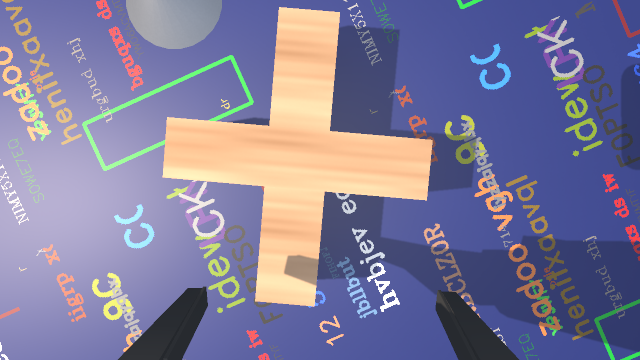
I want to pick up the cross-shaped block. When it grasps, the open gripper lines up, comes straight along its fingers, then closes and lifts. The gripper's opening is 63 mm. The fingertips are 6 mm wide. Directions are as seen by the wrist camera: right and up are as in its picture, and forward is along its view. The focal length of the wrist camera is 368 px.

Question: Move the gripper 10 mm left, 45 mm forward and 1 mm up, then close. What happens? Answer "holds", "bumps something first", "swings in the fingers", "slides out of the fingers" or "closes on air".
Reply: holds

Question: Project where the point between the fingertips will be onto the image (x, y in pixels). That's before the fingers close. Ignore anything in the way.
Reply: (295, 259)

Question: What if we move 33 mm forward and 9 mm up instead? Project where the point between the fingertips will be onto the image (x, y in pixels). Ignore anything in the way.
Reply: (321, 243)

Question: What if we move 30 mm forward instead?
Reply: (321, 271)

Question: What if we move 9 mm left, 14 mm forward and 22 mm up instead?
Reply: (292, 212)

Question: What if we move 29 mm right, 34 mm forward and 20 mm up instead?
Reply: (400, 214)
